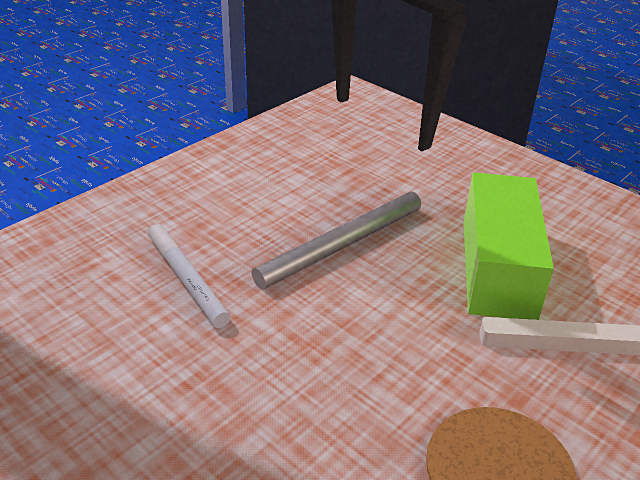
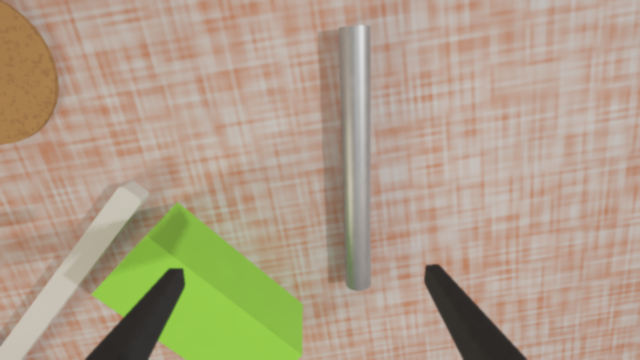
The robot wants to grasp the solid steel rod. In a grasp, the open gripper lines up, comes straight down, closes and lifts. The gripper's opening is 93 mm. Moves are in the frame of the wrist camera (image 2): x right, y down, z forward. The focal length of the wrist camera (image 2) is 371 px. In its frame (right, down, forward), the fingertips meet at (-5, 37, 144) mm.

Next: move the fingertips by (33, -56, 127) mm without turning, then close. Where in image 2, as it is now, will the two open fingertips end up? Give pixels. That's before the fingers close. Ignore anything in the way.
(293, 154) and (420, 154)

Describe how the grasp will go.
It's held firmly, and lifts cleanly.

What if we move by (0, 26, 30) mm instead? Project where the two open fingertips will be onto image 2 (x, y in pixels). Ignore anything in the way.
(209, 315) and (407, 311)

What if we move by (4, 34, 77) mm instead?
(239, 300) and (395, 297)

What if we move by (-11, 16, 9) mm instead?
(164, 310) and (391, 306)

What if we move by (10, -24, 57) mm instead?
(242, 203) and (413, 202)

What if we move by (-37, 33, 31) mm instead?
(130, 329) and (329, 325)

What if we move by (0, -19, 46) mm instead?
(217, 215) and (399, 214)
